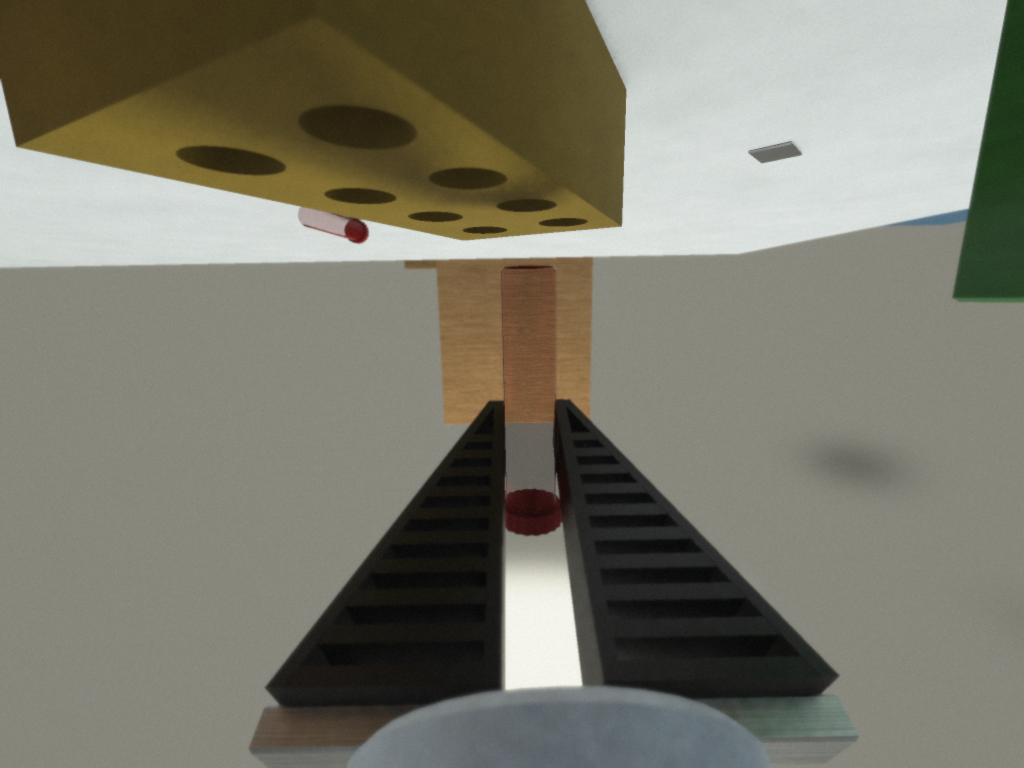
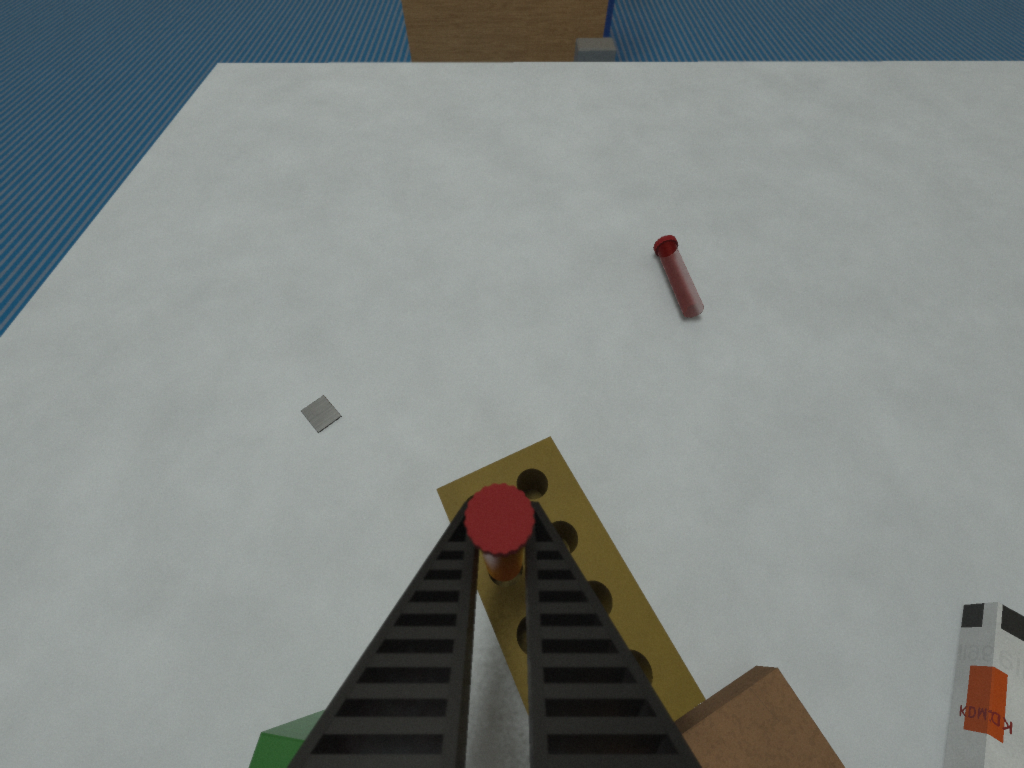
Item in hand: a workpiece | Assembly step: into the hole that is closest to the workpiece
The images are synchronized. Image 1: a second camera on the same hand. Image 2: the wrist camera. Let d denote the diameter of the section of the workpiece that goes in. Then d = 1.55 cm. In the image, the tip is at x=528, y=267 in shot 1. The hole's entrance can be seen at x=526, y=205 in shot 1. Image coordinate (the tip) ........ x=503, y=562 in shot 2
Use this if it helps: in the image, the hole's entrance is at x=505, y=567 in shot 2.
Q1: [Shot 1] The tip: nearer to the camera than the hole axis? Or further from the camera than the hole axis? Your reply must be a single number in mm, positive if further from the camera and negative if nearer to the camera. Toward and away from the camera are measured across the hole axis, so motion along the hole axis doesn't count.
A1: 0.0
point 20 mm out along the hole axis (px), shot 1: x=527, y=282
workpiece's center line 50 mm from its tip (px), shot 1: x=530, y=439
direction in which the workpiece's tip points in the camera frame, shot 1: [-0.02, -0.98, -0.20]
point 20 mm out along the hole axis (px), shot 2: x=504, y=560
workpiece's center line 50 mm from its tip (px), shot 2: x=501, y=537
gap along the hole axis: 15.9 mm
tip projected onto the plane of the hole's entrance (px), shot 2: x=504, y=567
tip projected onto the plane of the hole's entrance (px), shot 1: x=527, y=205
